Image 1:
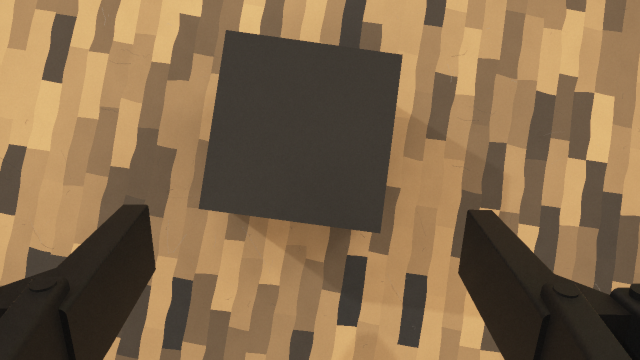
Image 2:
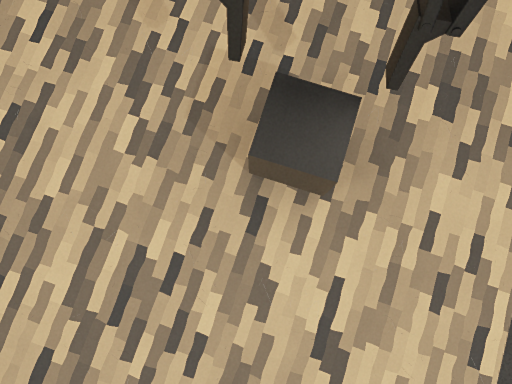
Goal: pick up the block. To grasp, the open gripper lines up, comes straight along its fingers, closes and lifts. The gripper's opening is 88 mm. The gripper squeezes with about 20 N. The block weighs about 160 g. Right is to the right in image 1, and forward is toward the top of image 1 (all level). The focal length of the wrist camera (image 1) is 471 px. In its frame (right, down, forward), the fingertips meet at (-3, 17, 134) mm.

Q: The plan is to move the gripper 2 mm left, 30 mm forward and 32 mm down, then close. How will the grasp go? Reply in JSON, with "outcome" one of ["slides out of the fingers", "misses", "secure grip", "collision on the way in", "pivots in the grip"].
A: {"outcome": "secure grip"}

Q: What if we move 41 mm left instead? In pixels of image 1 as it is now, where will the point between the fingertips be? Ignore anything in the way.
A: (161, 240)
